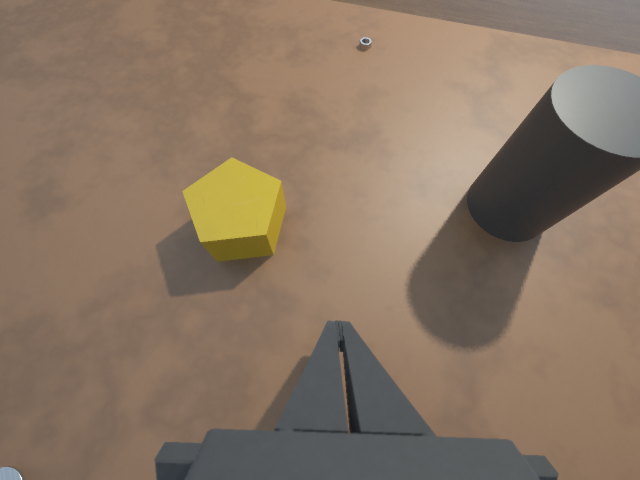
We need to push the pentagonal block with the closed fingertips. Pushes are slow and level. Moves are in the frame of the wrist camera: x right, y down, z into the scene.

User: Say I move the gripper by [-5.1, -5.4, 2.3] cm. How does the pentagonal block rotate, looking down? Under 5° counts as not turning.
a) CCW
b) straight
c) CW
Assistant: b

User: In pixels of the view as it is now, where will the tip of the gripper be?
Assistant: [250, 224]

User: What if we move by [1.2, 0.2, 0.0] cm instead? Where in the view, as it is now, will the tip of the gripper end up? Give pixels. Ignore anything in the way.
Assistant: [360, 329]

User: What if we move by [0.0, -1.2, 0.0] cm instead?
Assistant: [338, 301]

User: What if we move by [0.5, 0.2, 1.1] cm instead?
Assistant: [345, 322]

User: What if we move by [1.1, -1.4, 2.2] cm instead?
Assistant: [354, 291]

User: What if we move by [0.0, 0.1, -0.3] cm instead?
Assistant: [338, 328]

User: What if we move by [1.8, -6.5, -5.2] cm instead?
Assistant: [395, 184]
